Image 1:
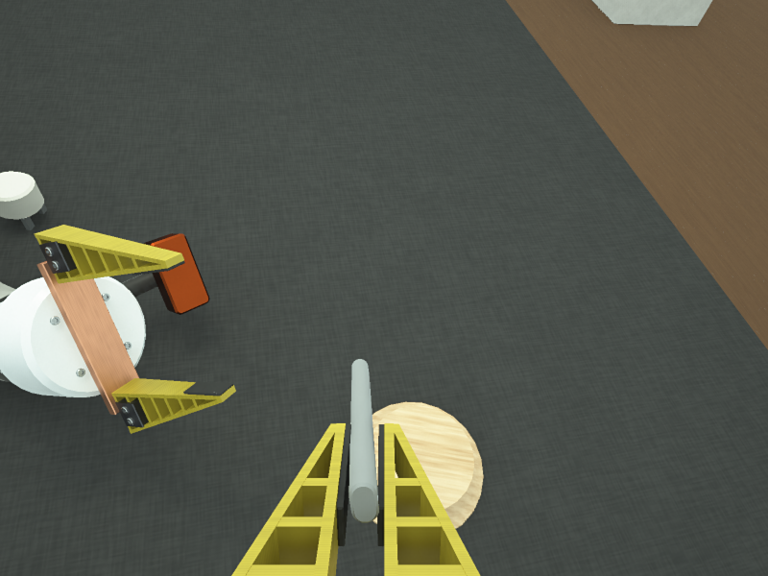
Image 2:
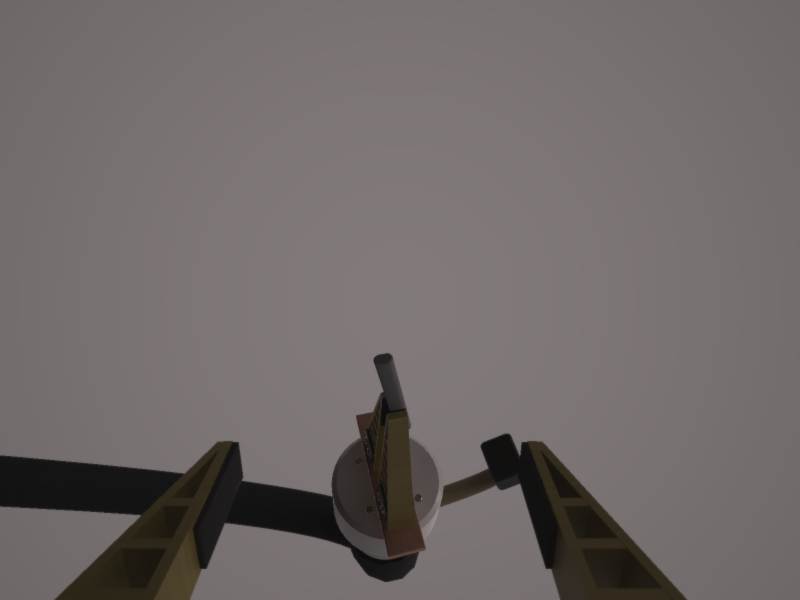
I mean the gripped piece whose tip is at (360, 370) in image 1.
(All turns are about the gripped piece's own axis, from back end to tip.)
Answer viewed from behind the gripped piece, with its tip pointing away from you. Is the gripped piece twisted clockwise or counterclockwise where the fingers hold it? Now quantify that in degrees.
Counterclockwise, 8°
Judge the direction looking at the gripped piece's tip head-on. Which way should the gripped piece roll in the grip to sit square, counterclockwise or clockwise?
Counterclockwise
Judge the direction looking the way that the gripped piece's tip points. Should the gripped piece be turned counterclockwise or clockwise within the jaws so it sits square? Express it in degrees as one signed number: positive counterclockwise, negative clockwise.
-8
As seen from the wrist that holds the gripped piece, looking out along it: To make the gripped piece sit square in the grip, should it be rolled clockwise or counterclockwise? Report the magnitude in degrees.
Clockwise, 8°
